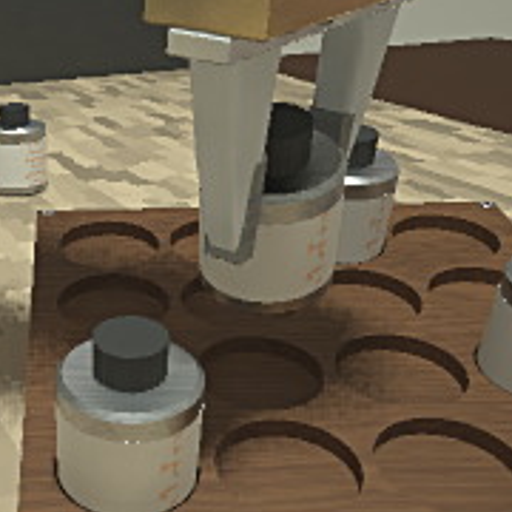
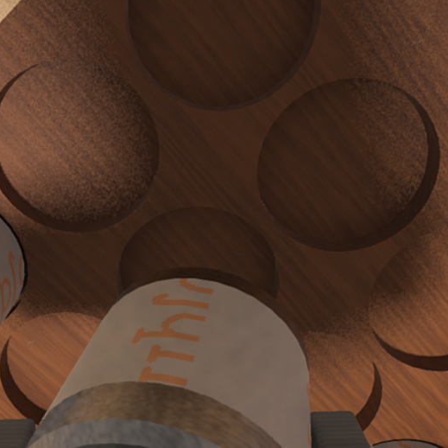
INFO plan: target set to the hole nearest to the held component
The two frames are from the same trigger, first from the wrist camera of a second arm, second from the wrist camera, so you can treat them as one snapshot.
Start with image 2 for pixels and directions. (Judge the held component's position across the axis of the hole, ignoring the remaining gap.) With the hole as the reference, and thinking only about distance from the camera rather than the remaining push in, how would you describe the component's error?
Closer to the camera than the target
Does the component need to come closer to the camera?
No.
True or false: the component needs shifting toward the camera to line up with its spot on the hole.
False
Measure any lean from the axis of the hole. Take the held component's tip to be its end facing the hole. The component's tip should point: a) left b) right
a
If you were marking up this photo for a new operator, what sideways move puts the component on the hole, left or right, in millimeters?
Left, 0.8 mm
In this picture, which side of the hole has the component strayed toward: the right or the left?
It has strayed toward the right.
